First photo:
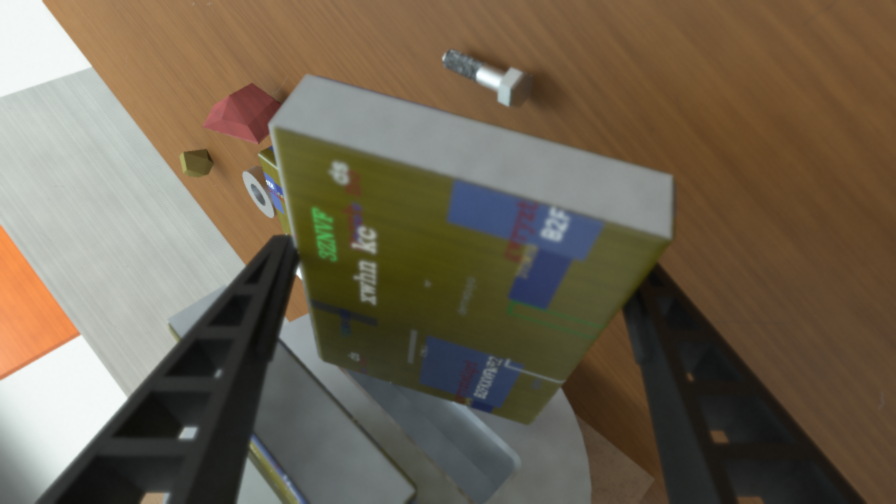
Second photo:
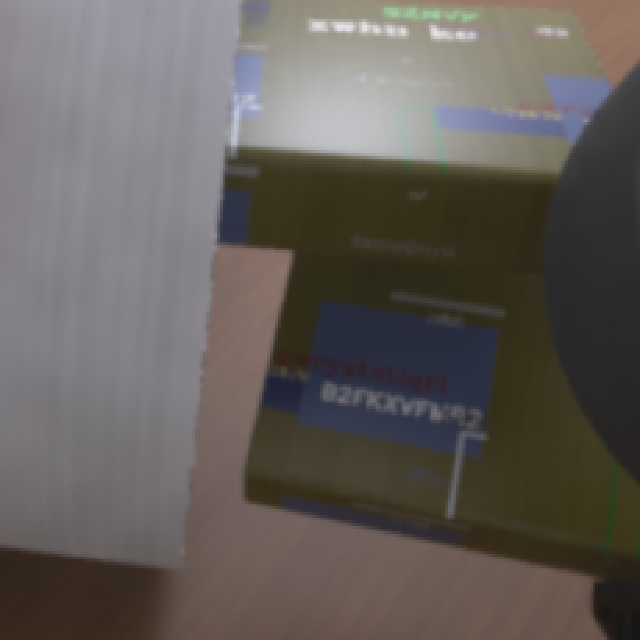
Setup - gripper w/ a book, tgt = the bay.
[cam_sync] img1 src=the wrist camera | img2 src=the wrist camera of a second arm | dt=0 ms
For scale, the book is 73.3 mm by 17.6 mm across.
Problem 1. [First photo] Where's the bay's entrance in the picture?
(420, 405)

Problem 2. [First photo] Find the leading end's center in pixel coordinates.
(431, 369)

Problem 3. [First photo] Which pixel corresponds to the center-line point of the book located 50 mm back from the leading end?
(448, 291)

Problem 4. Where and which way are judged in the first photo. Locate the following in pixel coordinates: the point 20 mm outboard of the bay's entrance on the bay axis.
(418, 377)

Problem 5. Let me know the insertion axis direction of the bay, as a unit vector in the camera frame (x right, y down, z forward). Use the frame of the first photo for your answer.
[-0.02, 0.67, 0.74]

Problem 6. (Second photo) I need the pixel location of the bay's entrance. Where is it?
(211, 290)

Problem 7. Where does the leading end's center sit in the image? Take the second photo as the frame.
(280, 323)

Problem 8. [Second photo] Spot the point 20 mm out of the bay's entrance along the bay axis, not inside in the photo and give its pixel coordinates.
(312, 300)

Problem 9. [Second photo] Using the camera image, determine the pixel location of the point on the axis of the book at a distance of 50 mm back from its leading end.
(541, 368)

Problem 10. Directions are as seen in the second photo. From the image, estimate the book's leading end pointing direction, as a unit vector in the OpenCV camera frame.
[-0.95, -0.18, 0.27]

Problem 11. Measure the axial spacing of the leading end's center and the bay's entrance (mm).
14.6 mm

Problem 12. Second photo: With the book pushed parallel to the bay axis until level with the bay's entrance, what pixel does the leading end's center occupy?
(208, 315)

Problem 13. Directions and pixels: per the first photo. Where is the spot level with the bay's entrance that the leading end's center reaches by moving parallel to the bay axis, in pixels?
(431, 390)

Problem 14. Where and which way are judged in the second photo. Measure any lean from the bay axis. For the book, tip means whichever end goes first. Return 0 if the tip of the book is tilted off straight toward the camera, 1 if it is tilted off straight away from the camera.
1

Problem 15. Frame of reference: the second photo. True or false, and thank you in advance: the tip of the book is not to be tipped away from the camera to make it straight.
True

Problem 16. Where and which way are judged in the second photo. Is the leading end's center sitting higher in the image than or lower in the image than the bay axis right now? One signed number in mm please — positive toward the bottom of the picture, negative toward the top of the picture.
5.1

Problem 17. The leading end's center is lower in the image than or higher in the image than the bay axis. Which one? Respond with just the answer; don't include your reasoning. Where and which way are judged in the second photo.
lower

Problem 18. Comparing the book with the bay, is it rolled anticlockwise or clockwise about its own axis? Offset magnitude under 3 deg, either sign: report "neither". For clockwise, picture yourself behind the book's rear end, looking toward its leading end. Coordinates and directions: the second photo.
anticlockwise

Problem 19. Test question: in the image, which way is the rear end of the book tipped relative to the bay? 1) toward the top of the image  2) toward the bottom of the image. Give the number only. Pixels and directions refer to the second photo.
2

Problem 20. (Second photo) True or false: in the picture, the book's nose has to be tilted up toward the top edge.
False

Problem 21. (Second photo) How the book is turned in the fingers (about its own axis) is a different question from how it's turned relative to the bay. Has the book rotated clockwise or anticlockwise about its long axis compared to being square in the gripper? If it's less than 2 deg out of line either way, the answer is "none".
clockwise

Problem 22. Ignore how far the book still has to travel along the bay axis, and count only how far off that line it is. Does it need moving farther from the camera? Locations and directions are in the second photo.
No.

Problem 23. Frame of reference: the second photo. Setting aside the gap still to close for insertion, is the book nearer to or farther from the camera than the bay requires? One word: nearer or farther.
farther

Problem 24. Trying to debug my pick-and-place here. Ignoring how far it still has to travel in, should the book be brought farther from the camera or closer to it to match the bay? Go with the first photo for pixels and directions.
Closer

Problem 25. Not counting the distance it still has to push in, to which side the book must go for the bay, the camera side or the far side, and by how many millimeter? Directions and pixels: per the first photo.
To the camera side, 5.7 mm.
